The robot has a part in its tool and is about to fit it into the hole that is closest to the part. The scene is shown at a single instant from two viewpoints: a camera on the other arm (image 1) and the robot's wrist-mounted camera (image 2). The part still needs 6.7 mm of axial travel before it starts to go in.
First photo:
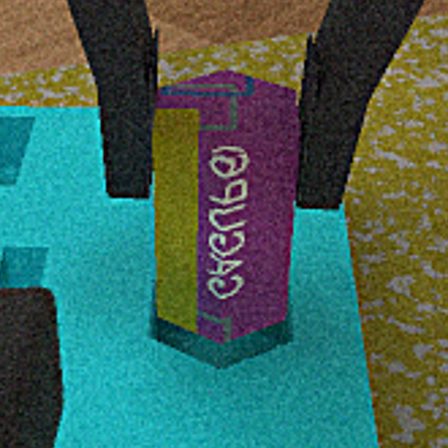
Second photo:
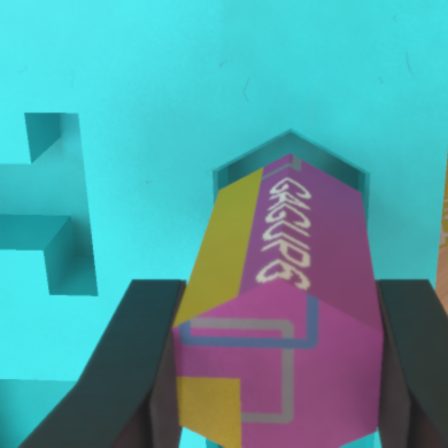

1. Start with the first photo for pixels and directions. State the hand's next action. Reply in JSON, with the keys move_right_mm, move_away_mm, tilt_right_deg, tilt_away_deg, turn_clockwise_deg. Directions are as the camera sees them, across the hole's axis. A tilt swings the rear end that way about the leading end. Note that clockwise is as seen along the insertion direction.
{"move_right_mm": 0.0, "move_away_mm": 0.8, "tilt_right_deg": 0, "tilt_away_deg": 0, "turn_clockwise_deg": 0}
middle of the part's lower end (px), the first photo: (221, 293)
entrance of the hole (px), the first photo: (220, 310)
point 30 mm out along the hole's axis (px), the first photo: (223, 218)
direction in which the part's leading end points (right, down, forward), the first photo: [0.02, 0.79, 0.62]
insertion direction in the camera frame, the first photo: [0.02, 0.79, 0.62]
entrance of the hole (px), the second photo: (290, 213)
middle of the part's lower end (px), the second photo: (289, 228)
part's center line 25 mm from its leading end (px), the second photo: (285, 285)
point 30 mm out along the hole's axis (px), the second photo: (285, 277)
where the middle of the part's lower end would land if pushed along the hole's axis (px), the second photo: (290, 216)
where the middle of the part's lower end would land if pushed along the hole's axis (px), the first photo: (220, 312)
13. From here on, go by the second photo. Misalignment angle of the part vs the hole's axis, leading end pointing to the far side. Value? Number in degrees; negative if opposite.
0
